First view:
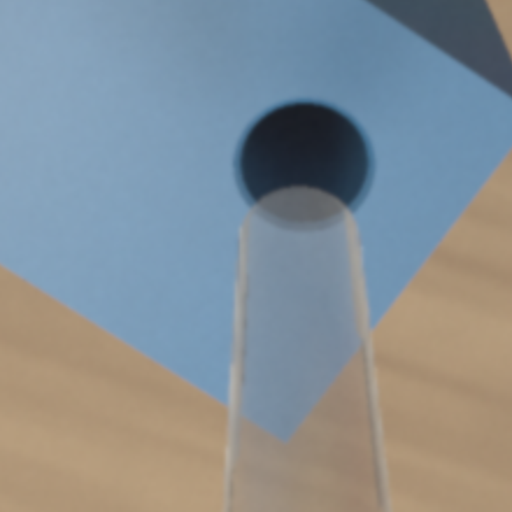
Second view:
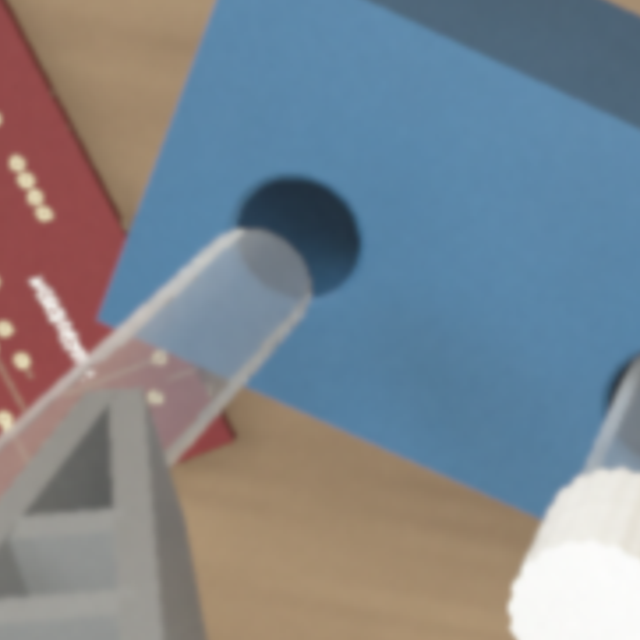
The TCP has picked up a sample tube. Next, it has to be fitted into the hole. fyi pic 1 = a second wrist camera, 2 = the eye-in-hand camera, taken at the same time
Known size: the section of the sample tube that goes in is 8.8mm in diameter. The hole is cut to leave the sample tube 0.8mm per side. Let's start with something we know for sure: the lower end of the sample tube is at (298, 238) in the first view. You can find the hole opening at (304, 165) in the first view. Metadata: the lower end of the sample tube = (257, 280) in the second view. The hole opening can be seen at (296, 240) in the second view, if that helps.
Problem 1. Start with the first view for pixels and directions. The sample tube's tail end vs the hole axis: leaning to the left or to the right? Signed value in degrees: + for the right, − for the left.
0
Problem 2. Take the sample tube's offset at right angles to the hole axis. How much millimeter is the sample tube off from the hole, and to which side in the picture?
0.6 mm to the left
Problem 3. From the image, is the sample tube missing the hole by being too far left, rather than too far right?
Yes
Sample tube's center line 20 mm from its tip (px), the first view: (303, 378)
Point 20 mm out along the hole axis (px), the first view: (308, 276)
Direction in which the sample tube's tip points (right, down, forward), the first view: [0.01, -0.22, 0.97]
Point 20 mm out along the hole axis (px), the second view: (225, 312)
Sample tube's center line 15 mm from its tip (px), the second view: (199, 339)
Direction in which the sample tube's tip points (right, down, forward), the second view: [0.03, -0.37, 0.93]
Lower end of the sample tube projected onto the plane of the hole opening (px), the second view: (302, 235)
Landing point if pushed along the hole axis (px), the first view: (296, 169)
